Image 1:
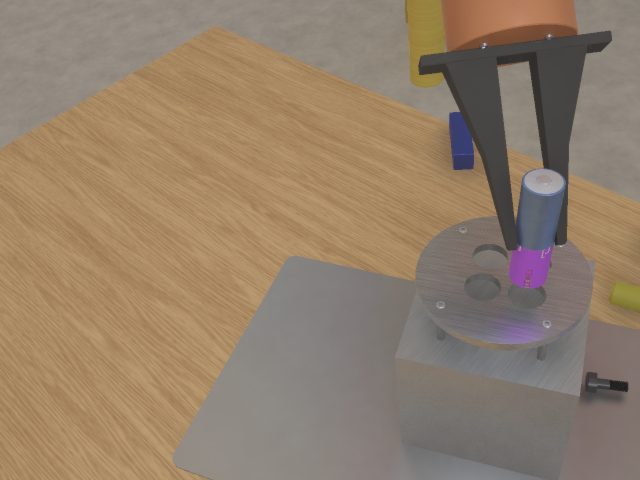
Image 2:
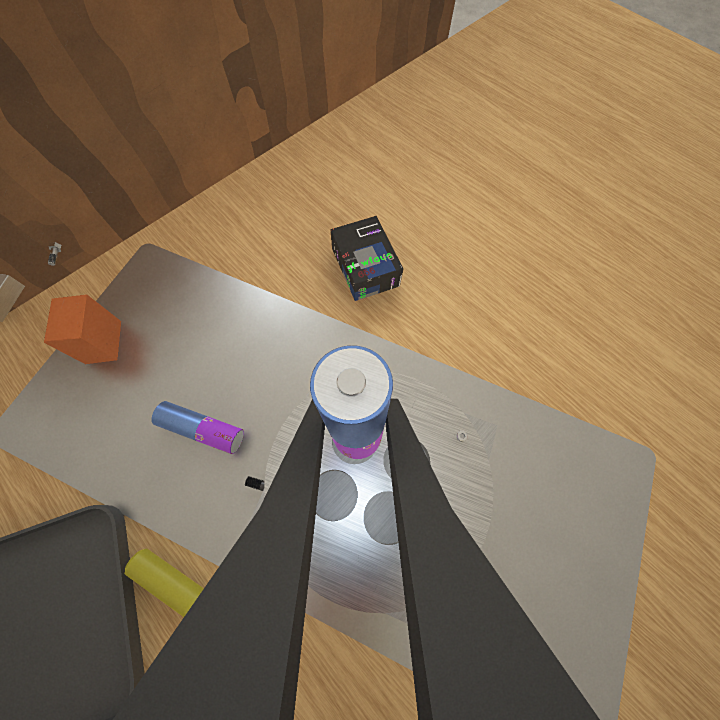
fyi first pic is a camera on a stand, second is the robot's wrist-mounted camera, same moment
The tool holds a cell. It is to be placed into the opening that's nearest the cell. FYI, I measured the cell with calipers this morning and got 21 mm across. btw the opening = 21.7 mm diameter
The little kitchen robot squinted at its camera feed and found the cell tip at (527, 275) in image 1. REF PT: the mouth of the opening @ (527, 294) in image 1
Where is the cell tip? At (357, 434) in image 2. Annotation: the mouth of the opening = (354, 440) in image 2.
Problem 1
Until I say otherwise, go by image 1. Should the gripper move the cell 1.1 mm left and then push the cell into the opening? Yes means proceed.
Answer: No. That move goes the wrong way. Move the cell 1.1 mm right. Then guide it straight in.
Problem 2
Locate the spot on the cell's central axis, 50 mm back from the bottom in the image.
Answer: (538, 210)
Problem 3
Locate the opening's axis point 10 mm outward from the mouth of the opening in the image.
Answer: (528, 283)
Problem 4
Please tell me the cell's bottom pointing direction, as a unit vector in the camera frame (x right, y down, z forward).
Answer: [0.10, 0.69, 0.71]
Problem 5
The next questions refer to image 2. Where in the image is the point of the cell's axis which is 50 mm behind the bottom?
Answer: (353, 403)
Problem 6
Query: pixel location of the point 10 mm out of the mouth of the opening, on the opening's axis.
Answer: (354, 436)
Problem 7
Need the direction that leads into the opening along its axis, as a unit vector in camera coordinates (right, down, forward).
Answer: [-0.01, 0.37, 0.93]
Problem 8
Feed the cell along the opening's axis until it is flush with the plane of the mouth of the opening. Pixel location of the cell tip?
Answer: (357, 440)
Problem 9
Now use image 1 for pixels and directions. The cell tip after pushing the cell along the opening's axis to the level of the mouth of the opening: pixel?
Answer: (525, 294)
